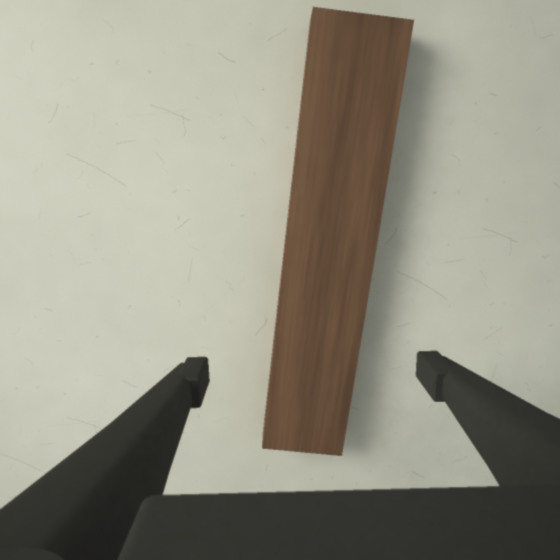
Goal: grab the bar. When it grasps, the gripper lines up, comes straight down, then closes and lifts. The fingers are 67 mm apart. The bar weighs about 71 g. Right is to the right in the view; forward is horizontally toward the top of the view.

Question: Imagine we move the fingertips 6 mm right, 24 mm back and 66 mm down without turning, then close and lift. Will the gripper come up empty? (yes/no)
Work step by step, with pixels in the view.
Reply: Open fingertips: [244, 355] and [379, 351]
Their height above the table: 4 mm
Way in: clear.
The fingers overlap it by 11 mm from their tips.
Width at the pads: 40 mm
Once gripped, the pads press on it about 10° from head-on.
Weight: about 71 g
Center of mass: [327, 256], 50 mm horizontally from the middle of where it's gripped
The pads can hold that.
Answer: no
